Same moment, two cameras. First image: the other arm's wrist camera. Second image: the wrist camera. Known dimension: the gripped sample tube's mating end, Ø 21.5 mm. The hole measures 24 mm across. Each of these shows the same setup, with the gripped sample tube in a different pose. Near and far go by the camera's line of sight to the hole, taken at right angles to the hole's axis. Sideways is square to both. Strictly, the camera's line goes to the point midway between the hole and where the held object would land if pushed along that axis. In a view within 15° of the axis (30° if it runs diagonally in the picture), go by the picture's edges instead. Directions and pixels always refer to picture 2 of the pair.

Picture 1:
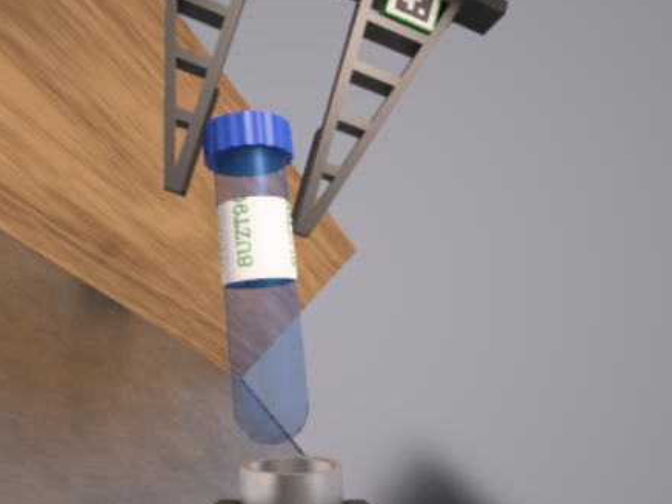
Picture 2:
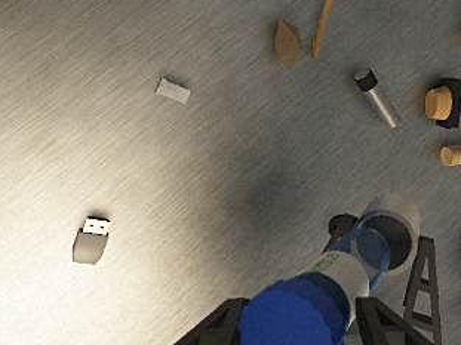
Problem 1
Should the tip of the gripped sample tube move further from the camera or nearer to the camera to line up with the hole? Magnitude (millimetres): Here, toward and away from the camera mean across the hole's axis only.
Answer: nearer, 2.9 mm

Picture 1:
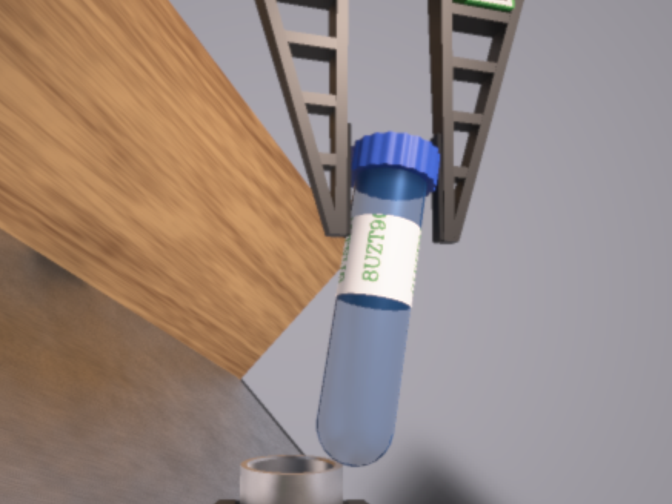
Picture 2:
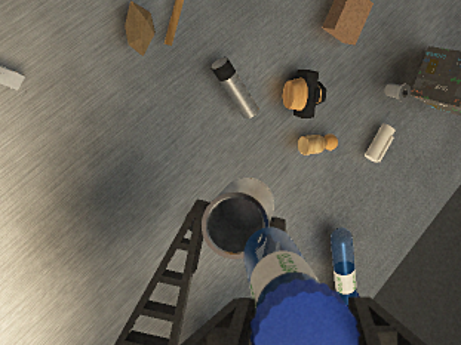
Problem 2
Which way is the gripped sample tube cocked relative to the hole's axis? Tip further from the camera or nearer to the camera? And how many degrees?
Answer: further, 4°
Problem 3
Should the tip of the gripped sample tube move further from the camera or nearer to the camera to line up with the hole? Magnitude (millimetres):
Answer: nearer, 3.5 mm

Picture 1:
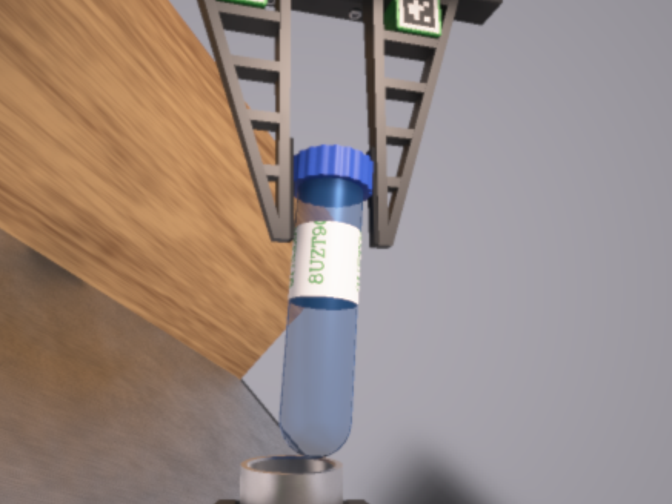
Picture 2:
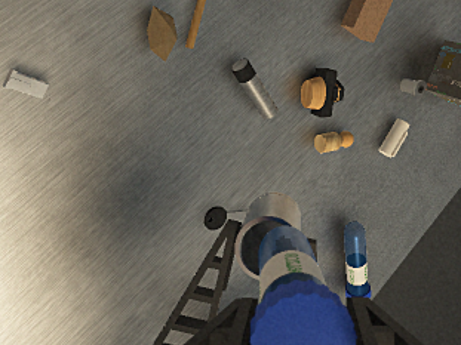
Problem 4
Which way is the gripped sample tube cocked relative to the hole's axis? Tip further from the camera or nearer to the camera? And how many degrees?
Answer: further, 4°
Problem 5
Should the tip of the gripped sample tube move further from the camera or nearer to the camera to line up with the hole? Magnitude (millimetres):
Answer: further, 2.8 mm

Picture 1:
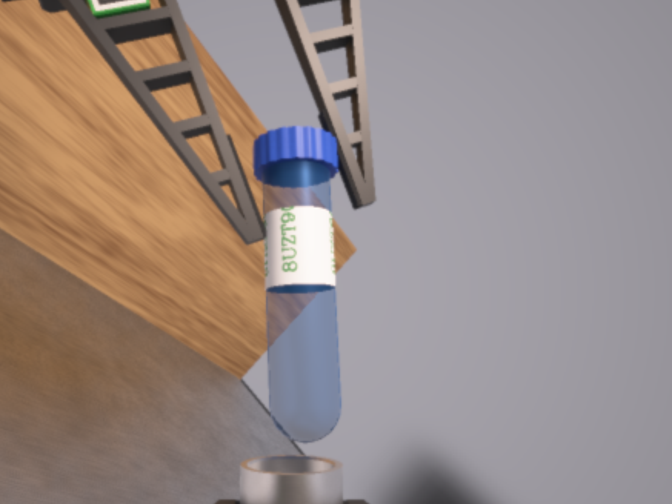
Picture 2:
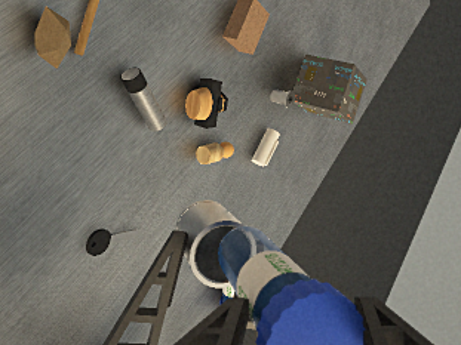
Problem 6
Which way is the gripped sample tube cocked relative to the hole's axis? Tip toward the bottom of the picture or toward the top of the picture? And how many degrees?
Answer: down, 1°
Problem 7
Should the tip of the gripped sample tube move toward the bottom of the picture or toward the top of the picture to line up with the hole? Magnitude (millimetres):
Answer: down, 4.3 mm
